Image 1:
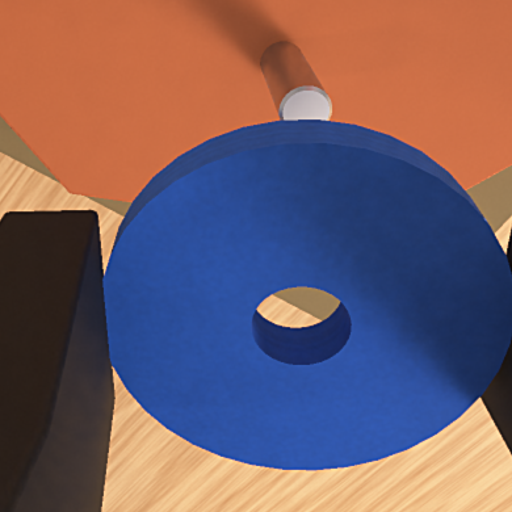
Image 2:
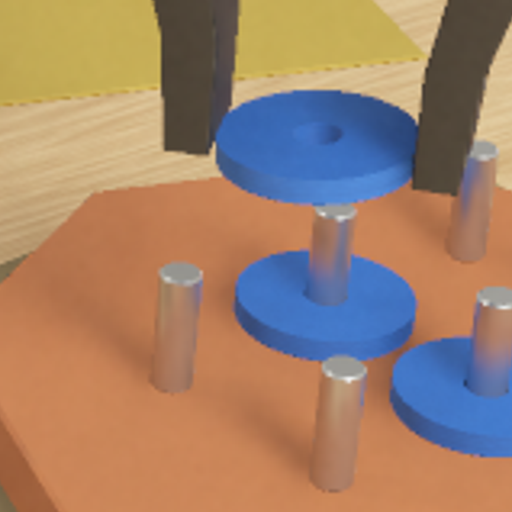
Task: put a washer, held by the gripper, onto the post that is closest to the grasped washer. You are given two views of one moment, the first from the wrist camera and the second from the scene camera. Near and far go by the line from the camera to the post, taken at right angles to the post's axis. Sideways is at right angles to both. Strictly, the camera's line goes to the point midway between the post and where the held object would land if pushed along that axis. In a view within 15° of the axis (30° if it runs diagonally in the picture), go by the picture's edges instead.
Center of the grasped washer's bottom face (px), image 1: [296, 291]
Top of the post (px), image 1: [306, 112]
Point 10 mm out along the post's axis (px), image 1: [318, 137]
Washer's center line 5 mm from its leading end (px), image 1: [300, 325]
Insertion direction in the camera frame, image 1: [-0.01, -0.40, 0.92]
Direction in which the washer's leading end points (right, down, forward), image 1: [0.07, -0.39, 0.92]
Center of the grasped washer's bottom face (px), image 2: [317, 159]
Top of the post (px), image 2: [344, 366]
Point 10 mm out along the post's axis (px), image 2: [349, 321]
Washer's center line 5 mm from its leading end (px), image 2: [318, 135]
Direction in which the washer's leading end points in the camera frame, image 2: [0.03, 0.89, 0.45]
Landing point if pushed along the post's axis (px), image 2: [295, 360]
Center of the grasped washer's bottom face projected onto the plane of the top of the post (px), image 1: [249, 118]

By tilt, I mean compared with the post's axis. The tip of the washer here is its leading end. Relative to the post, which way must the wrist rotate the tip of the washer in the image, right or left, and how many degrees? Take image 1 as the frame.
Left, 4 degrees

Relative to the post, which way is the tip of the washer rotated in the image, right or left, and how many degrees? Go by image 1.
Right, 4 degrees

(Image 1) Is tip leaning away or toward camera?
away
